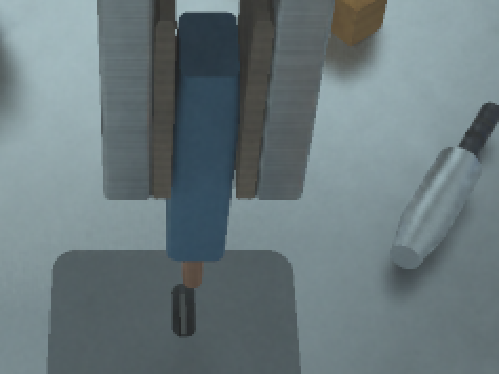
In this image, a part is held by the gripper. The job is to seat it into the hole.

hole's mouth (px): (183, 310)
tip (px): (191, 263)
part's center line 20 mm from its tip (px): (200, 154)
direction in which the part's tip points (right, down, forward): [-0.01, 0.51, 0.86]
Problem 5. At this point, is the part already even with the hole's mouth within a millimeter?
no
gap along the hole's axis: 9 mm
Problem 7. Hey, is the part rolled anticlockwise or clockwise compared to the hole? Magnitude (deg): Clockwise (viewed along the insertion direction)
0°
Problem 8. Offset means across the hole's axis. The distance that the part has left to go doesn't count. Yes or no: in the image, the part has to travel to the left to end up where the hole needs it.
Yes
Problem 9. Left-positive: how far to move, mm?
1 mm
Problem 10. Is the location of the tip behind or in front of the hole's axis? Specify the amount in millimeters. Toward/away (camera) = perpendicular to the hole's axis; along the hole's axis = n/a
0 mm
